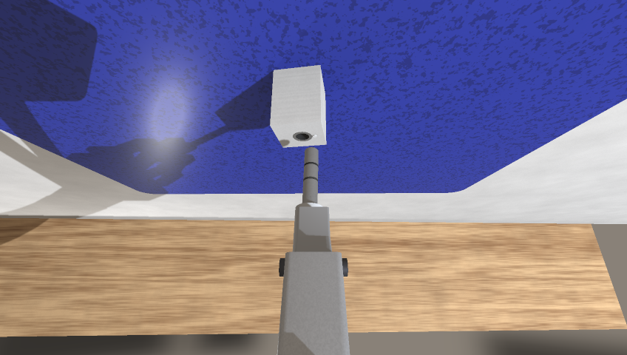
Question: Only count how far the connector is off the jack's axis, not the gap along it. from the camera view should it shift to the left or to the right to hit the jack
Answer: to the left
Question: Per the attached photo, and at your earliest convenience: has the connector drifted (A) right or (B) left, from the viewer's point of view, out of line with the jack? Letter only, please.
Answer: A
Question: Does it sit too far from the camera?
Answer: No.
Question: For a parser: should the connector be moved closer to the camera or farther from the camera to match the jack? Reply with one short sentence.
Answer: It should be moved farther from the camera.
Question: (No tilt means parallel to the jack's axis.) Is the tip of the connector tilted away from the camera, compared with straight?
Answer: Yes
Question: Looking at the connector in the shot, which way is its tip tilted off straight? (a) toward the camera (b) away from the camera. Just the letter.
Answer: b
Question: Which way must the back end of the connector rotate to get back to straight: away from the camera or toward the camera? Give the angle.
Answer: Away from the camera, 12°
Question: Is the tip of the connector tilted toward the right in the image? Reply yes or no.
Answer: yes
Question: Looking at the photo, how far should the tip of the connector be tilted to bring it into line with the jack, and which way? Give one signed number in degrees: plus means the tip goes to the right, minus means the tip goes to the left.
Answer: -2°
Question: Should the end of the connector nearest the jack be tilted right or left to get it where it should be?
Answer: left
